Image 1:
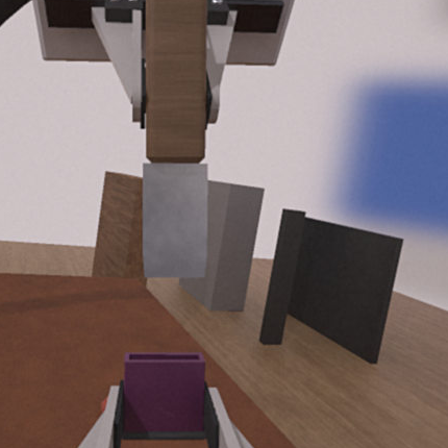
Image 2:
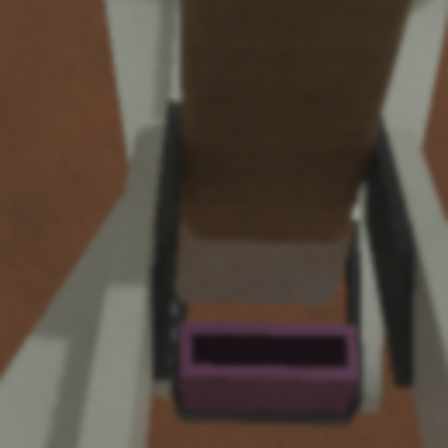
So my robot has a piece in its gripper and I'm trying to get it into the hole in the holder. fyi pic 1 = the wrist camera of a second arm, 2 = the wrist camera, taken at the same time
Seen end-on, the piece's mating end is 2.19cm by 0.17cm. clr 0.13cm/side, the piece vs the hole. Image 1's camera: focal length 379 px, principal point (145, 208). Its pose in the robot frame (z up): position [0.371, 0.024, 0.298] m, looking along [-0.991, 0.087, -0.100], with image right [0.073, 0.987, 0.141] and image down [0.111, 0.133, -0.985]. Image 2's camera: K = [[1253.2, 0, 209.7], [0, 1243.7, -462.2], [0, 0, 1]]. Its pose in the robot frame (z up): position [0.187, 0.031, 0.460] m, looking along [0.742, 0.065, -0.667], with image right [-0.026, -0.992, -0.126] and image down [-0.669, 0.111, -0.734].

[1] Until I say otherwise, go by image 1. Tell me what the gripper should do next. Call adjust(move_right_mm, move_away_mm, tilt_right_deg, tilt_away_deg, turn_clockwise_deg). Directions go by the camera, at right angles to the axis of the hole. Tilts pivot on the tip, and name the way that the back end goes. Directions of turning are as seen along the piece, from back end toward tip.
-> adjust(-3.1, -0.2, 1, 1, 0)
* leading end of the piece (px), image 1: (174, 277)
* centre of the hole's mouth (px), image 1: (164, 357)
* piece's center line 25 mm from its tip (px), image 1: (175, 204)
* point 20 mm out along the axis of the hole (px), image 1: (165, 300)
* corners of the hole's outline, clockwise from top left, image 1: (129, 354), (198, 354), (200, 360), (128, 360)
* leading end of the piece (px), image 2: (253, 300)
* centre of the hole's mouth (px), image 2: (269, 350)
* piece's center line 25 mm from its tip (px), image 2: (260, 245)
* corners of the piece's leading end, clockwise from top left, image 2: (180, 295), (326, 298), (326, 305), (180, 301)
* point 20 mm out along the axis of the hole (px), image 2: (273, 316)
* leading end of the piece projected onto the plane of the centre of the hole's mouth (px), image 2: (249, 349)
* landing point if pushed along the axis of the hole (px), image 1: (173, 357)
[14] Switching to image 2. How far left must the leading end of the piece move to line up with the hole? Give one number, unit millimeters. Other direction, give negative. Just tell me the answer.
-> -3.1
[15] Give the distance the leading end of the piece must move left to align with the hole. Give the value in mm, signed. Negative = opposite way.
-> -3.1
